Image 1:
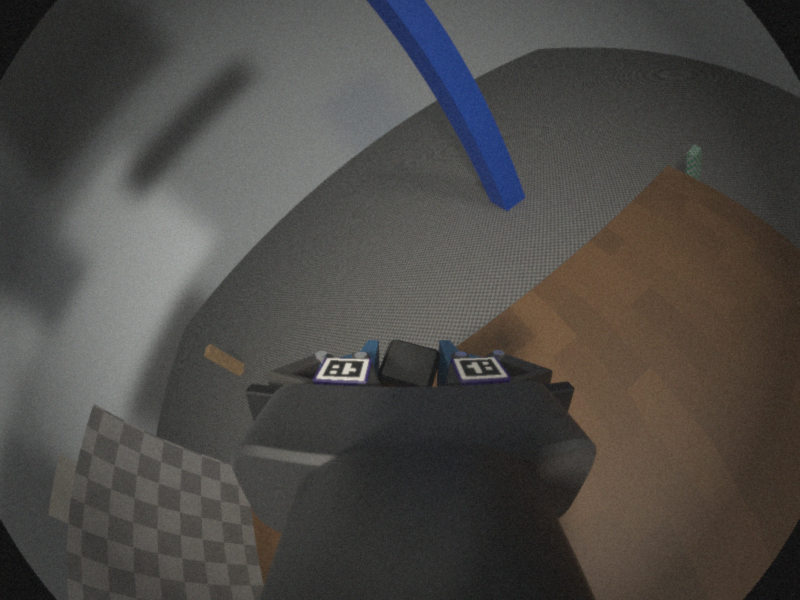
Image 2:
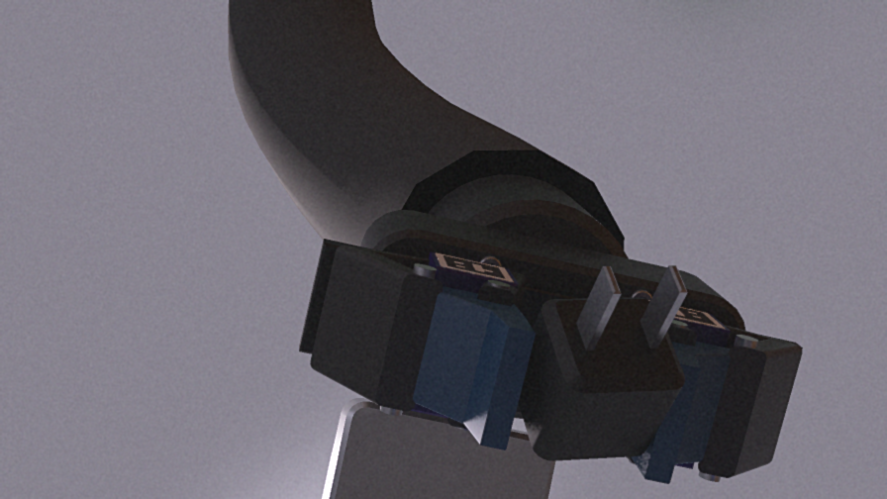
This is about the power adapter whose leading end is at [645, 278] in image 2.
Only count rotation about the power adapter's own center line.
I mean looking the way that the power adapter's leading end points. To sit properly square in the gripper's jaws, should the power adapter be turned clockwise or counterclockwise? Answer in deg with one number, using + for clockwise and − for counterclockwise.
-17

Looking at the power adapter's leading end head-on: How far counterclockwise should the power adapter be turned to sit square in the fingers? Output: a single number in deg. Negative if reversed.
-17

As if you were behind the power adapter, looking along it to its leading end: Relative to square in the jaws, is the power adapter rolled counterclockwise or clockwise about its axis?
Clockwise
